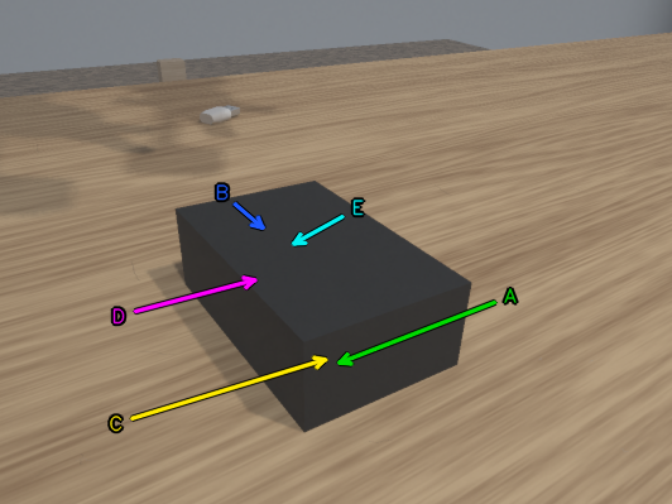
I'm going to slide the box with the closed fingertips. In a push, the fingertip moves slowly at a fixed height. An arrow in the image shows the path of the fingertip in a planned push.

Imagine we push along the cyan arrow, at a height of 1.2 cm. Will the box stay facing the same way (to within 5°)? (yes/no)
no
